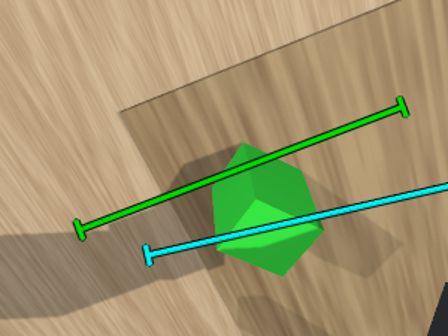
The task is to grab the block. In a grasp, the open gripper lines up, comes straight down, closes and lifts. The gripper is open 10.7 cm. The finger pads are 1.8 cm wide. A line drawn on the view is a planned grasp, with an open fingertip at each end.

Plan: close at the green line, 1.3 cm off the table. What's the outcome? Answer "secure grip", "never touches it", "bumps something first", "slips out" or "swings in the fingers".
slips out
